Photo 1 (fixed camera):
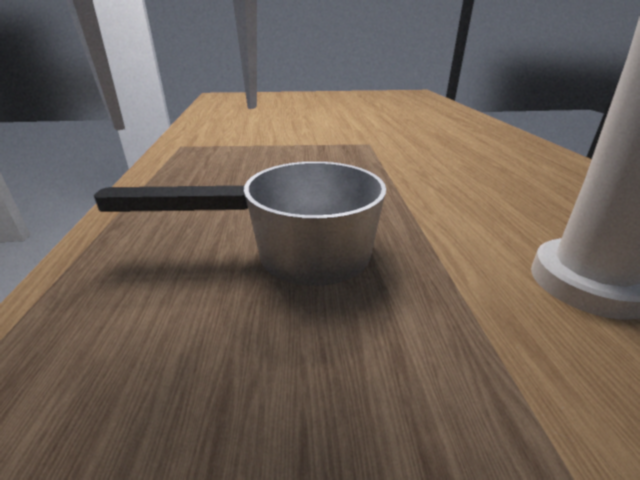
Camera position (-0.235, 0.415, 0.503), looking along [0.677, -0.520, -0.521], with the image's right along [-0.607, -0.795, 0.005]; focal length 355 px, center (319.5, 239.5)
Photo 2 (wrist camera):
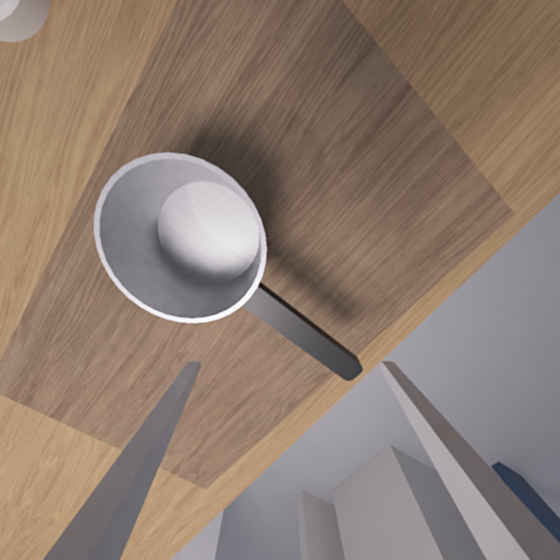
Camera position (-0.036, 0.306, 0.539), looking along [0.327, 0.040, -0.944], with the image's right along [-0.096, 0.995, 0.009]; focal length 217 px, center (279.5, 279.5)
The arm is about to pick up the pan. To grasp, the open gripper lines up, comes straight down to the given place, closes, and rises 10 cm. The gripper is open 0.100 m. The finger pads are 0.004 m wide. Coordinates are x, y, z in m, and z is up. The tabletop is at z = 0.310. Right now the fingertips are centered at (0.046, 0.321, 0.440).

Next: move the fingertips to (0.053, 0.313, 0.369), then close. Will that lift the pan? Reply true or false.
false

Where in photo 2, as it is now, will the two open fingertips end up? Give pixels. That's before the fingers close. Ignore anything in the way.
(219, 312) and (333, 312)

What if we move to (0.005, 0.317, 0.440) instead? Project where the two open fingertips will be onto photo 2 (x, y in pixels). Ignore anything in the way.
(189, 295) and (391, 295)

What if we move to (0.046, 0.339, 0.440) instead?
(233, 366) and (411, 365)

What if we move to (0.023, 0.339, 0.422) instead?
(240, 313) and (406, 313)

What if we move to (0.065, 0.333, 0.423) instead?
(228, 370) and (380, 369)

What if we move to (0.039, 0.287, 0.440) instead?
(137, 348) and (322, 348)

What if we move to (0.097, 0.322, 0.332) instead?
(236, 333) and (326, 333)

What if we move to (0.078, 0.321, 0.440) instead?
(201, 406) and (367, 405)

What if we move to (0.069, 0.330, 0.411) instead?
(227, 362) and (366, 362)
